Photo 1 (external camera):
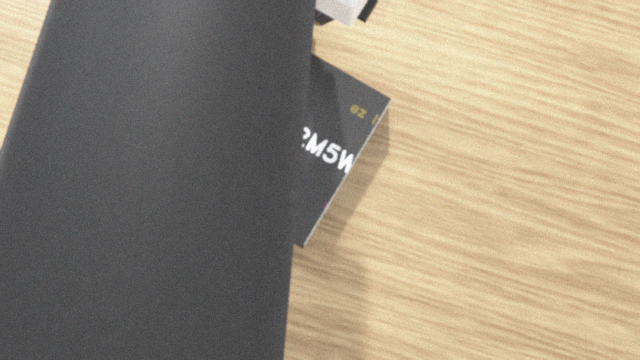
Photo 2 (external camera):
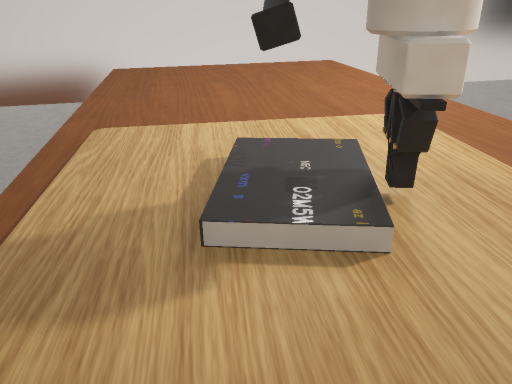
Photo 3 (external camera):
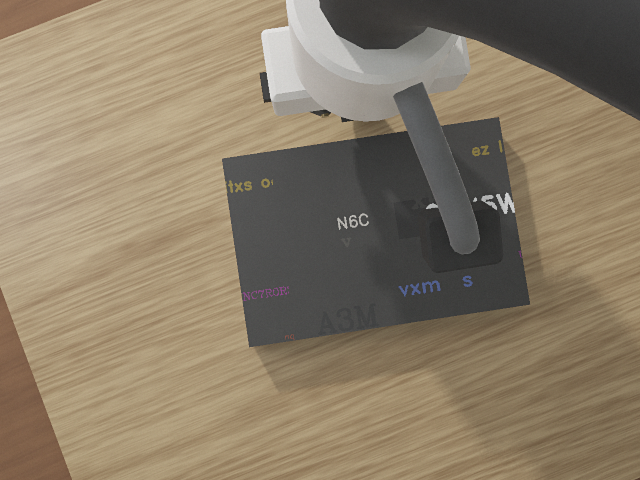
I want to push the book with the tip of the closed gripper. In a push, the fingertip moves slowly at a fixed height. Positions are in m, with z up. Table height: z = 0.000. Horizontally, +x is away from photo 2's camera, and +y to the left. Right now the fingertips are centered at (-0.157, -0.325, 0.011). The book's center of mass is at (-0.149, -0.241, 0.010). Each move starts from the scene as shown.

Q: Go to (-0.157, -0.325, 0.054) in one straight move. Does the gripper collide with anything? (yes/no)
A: no

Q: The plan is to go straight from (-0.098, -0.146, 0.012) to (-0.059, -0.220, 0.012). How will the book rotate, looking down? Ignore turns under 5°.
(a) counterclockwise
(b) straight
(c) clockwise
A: c

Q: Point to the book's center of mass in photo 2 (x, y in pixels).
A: (295, 181)
